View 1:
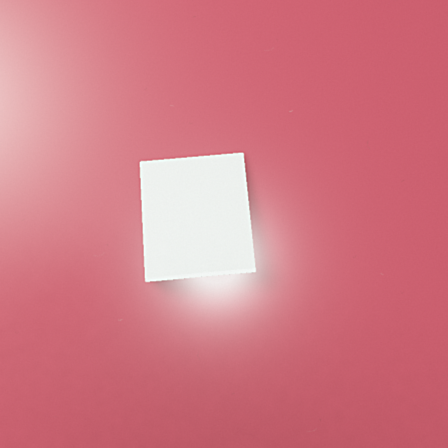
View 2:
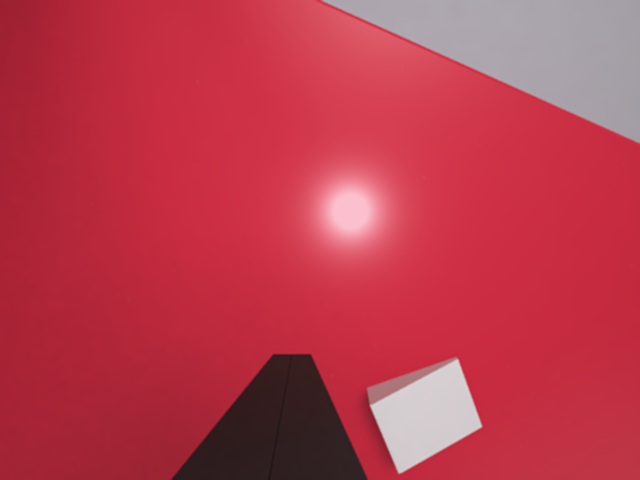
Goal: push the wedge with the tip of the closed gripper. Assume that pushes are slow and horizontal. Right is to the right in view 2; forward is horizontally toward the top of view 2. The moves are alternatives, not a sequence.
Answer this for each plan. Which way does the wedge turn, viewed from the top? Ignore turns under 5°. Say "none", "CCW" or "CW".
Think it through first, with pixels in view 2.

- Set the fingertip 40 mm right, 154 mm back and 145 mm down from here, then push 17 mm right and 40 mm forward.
Center of mass: [415, 416]
Path: [367, 454] to [392, 405]
Looking along the push, its line passes 20 mm left of the center of mass.
Pushing on the left turns it clockwise.
Answer: CW

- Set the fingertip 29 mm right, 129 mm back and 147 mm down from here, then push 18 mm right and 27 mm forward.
Center of mass: [415, 416]
Path: [352, 420] to [379, 386]
Looking along the push, its line passes 34 mm left of the center of mass.
Pushing on the left turns it clockwise.
Answer: CW
